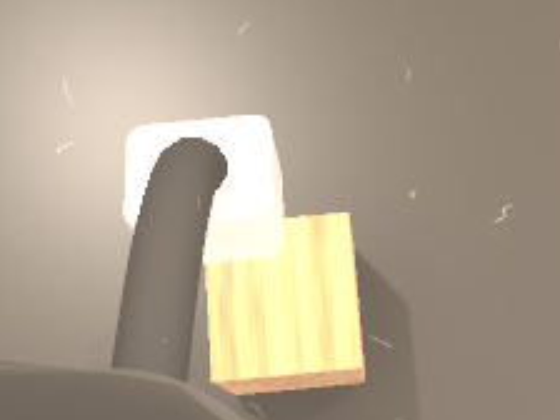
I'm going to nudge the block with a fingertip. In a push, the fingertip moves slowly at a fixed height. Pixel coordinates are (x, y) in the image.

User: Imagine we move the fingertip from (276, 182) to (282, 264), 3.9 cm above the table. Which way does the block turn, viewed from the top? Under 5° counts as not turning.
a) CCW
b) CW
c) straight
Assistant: c
